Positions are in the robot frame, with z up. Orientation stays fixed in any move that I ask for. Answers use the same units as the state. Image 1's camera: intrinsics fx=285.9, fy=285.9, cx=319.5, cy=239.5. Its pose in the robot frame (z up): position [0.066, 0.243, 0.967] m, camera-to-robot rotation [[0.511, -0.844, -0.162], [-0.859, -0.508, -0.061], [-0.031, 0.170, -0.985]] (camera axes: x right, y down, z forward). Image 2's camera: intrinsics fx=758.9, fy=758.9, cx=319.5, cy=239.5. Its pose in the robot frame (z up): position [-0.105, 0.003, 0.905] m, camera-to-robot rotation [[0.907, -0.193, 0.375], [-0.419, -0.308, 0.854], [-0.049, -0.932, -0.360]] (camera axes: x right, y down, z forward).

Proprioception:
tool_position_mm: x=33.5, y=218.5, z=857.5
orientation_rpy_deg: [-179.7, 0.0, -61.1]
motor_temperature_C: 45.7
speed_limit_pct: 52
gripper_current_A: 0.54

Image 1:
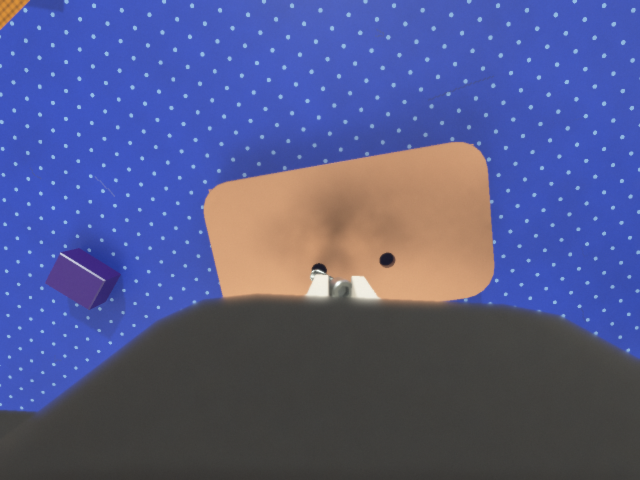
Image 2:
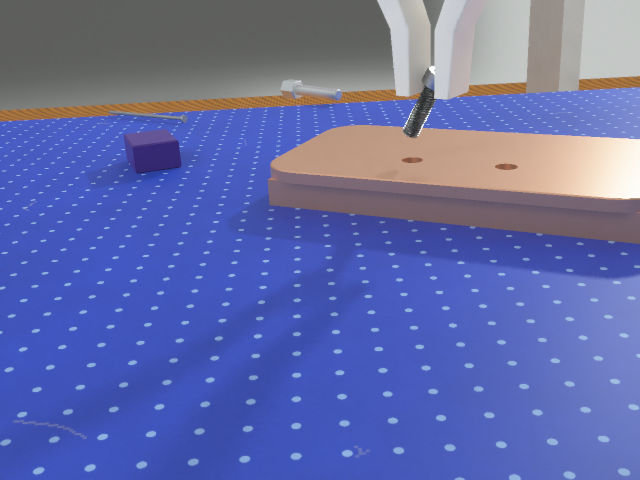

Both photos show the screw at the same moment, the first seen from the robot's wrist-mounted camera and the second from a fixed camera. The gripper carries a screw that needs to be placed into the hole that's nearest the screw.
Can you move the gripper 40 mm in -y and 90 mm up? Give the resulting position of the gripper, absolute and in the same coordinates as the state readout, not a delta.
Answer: x=33.5, y=178.5, z=947.5
